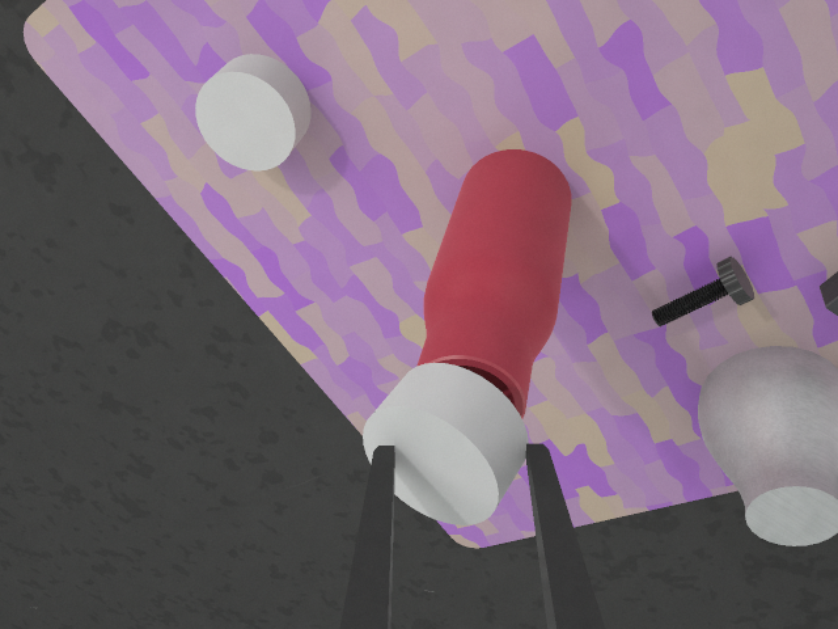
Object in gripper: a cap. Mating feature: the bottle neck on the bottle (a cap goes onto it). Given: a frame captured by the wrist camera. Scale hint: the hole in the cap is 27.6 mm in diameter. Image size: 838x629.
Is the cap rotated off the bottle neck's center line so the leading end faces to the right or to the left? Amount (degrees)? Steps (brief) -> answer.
Leading end at [461, 421]
10 mm back along its center line: [439, 452]
If it were straight, that would be at [453, 456]
The difference has a component of 14.7 px to the left
At about 4.99 px/mm, that's 14.7 / 4.99 = 2.9 mm
Its back end leans asin(2.9 / 10) = 17° that way, so its leading end points to the right
=> 17° right
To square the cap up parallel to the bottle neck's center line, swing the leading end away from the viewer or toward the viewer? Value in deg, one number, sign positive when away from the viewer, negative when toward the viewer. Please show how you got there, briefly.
Leading end at [461, 421]
10 mm back along its center line: [439, 452]
If it were straight, that would be at [453, 456]
The difference has a component of 1.4 px away from the viewer
At about 3.32 px/mm, that's 1.4 / 3.32 = 0.4 mm
Its back end leans asin(0.4 / 10) = 2° that way, so its leading end points toward the viewer
=> 2
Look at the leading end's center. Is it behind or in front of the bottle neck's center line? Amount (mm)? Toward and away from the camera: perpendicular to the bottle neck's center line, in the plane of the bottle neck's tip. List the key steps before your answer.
Leading end at [461, 421], bottle neck at [466, 401]
Gap along the axis ≈ 7.8 mm
Pushed straight on, it lands at [467, 396]
Its miss has a component of 5.8 px toward the viewer
Scale that way ≈ 3.27 px/mm
Offset = 5.8 / 3.27 = 1.8 mm
=> 1.8 mm in front
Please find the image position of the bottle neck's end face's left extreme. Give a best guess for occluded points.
[412, 388]
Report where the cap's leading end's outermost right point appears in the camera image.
[527, 455]
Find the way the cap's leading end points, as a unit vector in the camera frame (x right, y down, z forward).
[0.49, -0.54, 0.68]
